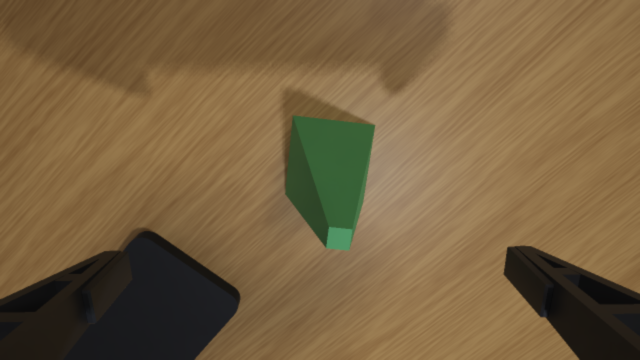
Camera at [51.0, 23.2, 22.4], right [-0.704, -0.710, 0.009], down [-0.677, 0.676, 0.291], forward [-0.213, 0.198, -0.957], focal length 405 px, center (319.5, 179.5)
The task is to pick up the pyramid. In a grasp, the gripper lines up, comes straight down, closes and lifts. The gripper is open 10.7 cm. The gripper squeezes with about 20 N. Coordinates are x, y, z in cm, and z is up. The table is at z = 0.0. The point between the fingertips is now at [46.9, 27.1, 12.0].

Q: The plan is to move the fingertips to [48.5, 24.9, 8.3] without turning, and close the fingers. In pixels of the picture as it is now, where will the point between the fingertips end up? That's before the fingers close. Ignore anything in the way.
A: [331, 145]

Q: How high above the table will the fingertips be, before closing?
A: 8.3 cm

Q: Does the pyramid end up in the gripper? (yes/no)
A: no

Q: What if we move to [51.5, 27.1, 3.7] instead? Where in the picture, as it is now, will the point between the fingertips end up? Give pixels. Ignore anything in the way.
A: [247, 111]

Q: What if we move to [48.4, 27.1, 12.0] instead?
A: [281, 229]

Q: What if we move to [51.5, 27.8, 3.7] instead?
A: [236, 122]

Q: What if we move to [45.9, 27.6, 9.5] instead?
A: [328, 256]
